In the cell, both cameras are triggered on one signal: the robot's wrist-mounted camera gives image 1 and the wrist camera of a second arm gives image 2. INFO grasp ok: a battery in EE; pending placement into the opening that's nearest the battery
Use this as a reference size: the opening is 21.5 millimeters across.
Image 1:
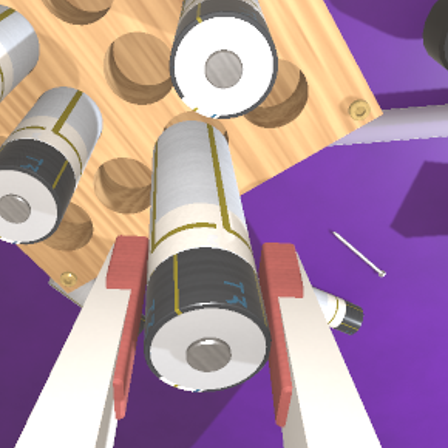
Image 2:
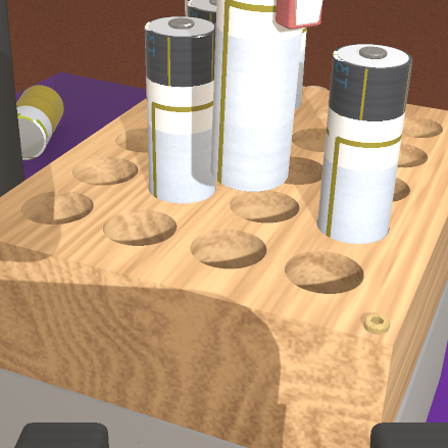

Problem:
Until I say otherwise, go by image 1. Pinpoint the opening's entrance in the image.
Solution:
[194, 143]

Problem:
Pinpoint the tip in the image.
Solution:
[191, 155]

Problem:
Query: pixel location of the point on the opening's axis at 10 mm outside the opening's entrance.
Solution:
[193, 157]

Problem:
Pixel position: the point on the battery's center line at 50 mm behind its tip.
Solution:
[201, 273]

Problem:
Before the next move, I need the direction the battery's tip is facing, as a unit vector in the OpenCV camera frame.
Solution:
[-0.05, -0.55, 0.83]

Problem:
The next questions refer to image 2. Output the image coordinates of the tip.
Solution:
[249, 172]

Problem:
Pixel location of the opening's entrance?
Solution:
[228, 248]

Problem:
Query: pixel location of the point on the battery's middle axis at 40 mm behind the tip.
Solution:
[259, 29]

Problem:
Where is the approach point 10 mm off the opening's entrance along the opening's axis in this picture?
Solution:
[229, 217]

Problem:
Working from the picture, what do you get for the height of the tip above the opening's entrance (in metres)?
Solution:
0.022 m

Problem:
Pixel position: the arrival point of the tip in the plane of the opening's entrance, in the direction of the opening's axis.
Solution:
[246, 242]

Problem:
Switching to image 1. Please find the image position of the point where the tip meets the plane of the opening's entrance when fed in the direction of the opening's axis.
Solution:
[193, 124]

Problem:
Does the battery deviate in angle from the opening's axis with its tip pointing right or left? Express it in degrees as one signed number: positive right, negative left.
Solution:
-4

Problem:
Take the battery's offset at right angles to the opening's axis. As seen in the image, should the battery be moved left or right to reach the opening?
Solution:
Right

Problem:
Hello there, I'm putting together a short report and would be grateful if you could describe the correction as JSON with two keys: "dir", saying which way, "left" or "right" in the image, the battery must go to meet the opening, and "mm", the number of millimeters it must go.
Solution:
{"dir": "right", "mm": 1}

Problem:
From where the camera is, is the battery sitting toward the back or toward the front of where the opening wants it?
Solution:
front

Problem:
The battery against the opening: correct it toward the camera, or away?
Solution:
away

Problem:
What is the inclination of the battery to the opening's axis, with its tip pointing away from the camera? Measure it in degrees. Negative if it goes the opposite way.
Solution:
-1
